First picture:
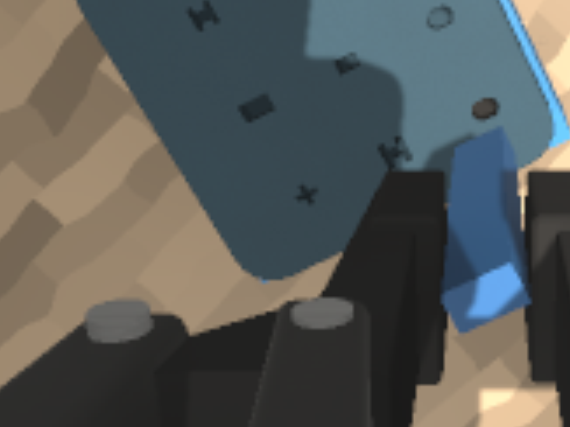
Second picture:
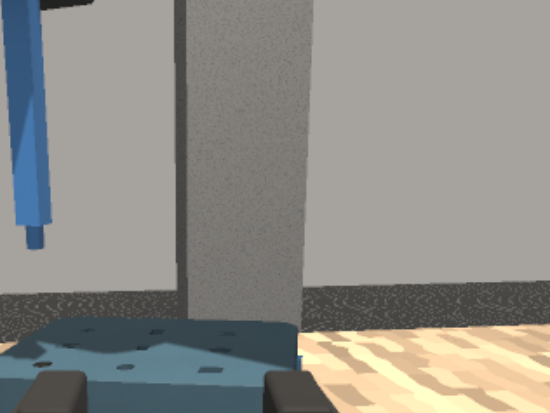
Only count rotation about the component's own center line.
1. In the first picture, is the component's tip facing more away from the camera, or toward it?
away

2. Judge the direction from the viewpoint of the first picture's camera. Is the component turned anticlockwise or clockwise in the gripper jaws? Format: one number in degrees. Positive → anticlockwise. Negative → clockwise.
26.0
